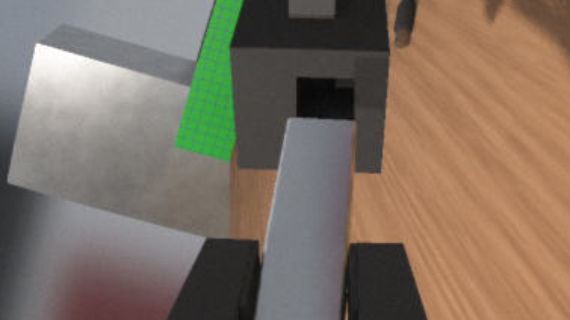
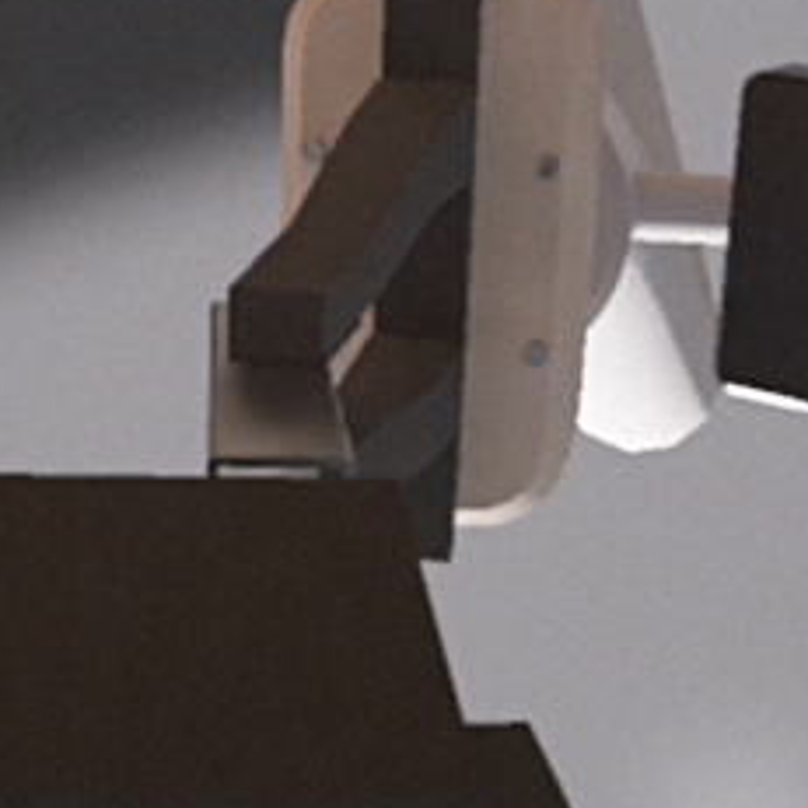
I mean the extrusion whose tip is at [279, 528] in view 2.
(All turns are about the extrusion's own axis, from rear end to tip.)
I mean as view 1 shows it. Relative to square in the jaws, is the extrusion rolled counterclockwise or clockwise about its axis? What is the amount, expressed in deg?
0°
